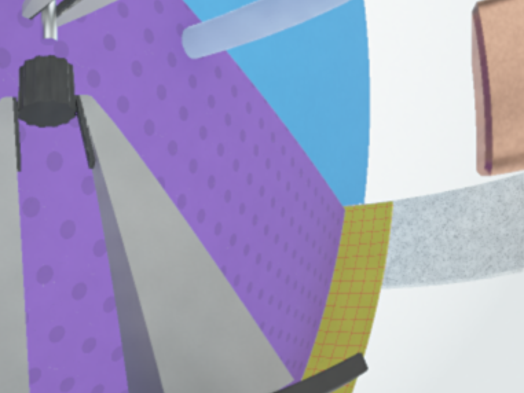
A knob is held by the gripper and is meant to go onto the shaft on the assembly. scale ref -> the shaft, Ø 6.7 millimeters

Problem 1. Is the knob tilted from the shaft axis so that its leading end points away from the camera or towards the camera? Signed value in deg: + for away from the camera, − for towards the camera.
10
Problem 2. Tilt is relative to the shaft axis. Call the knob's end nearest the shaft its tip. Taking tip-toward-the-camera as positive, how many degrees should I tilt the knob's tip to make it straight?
10 degrees
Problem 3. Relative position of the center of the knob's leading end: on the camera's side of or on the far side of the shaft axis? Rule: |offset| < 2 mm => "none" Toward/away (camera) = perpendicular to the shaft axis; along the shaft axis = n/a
camera's side
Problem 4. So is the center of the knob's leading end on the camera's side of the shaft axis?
yes
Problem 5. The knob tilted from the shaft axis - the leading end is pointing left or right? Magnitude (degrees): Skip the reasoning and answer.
1° left
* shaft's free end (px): (48, 41)
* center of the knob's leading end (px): (46, 70)
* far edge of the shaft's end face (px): (48, 45)
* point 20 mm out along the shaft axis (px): (49, 86)
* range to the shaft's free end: 18.0 cm
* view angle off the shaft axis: 62°
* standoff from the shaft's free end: 15.5 mm
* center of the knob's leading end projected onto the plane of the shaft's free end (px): (46, 35)
